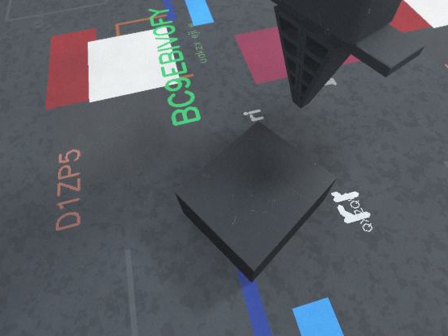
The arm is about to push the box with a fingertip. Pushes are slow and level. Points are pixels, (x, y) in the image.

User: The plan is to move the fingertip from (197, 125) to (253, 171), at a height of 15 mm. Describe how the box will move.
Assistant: It slides, and turns clockwise by about 15° (seen from above).

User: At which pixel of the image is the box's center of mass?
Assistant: (255, 196)
